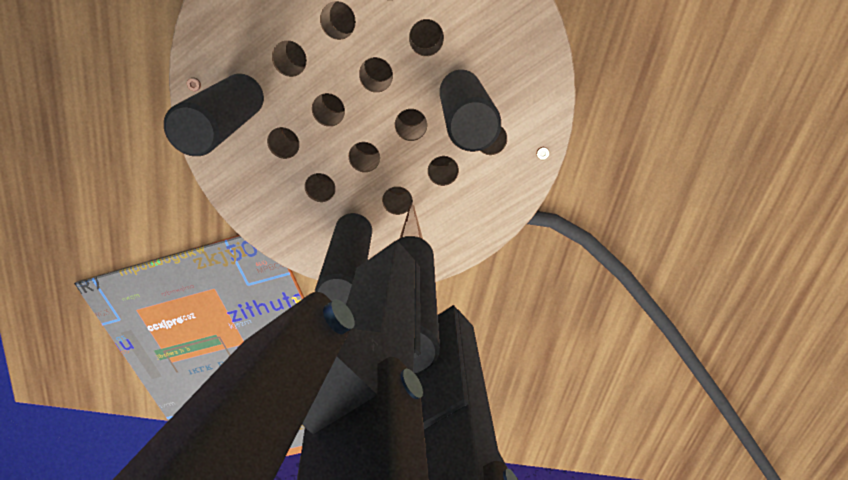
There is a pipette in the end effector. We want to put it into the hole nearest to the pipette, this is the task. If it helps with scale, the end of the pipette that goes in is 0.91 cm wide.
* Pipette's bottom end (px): (411, 207)
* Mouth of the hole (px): (397, 200)
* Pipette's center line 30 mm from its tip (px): (411, 247)
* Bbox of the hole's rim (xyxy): [382, 186, 412, 214]
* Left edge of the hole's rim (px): (382, 200)
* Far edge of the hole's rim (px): (396, 214)
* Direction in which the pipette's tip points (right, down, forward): [0.00, -0.45, 0.89]
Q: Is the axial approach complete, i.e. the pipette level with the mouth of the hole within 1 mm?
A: Yes
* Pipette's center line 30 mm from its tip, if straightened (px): (411, 247)
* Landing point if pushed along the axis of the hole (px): (411, 207)
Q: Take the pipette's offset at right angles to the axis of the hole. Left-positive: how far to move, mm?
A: 5.0 mm
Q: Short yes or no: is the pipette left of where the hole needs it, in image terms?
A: No
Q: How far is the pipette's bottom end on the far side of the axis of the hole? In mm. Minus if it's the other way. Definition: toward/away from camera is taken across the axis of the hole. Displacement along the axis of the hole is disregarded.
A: 2.0
